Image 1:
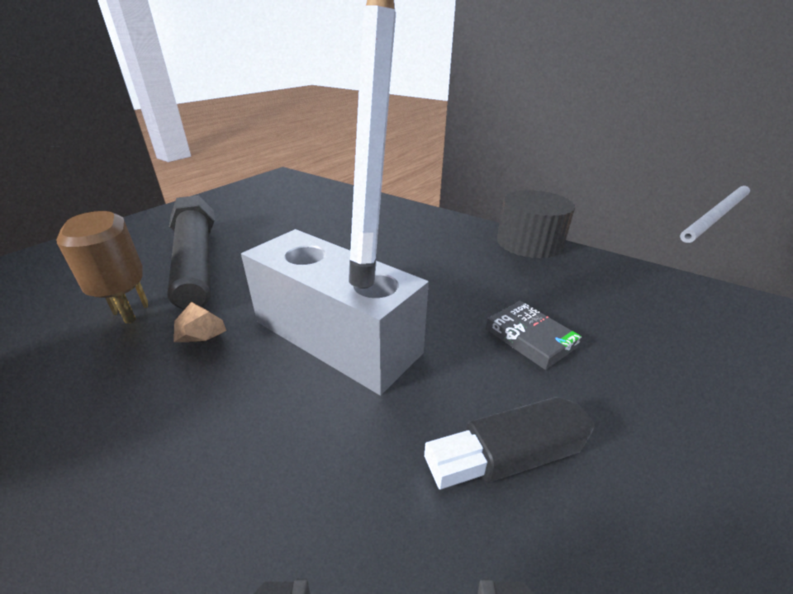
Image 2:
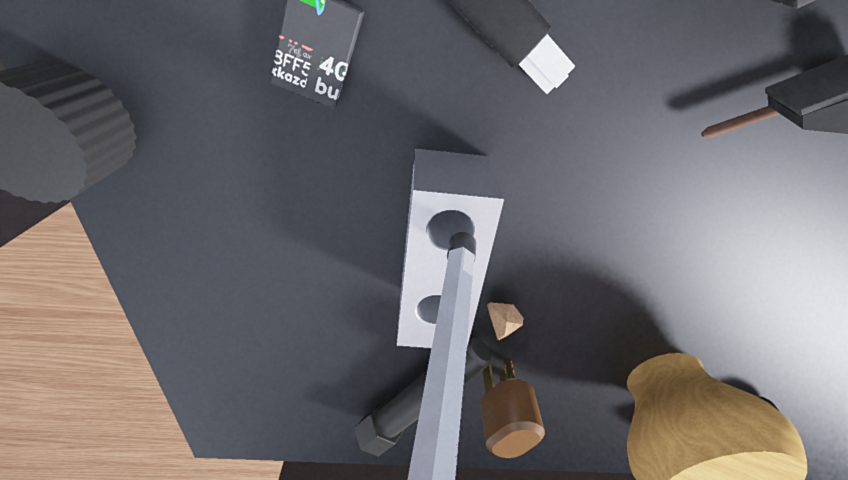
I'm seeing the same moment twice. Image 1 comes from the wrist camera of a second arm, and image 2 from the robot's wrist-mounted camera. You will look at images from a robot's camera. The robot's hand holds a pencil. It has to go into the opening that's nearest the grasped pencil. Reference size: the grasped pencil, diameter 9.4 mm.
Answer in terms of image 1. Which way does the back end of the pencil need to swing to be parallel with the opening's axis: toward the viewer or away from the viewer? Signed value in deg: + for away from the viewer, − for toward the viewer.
-7

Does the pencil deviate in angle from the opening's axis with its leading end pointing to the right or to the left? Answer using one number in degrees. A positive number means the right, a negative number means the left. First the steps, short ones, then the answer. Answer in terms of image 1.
Leading end at (361, 284)
50 mm back along its center line: (371, 135)
If it were straight, that would be at (355, 138)
The difference has a component of 16.6 px to the right
At about 3.4 px/mm, that's 16.6 / 3.4 = 4.9 mm
Its back end leans asin(4.9 / 50) = 6° that way, so its leading end points to the left
Answer: -6

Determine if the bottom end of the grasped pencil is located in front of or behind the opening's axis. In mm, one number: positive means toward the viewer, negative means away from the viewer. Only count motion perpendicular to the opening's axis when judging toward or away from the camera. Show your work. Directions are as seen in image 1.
Image 1: leading end at (361, 284), opening at (376, 285)
Image 2: leading end at (463, 242), opening at (450, 230)
Let g be the gap along the axis, d the offset away from image 1's camera, and s the offset to the right in image 1
s ≈ -5.4 mm
In image 1 it looks 0.5 mm out along the axis: 0.84 g + 0.55 d + 0.01 s = 0.5
In image 2 it looks 3.9 mm across the axis (right is positive): -0.89 d - 0.46 s = 3.9
Solving: g = 1.7 mm, d = -1.6 mm
Answer: 1.6
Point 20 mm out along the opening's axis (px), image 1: (375, 235)
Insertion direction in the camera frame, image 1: [-0.01, 0.82, 0.57]
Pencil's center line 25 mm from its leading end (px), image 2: (456, 289)
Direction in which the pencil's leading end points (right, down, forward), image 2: [0.16, -0.54, 0.82]
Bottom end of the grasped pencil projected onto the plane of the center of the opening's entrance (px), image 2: (462, 239)
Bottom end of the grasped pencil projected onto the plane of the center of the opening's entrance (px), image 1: (361, 288)
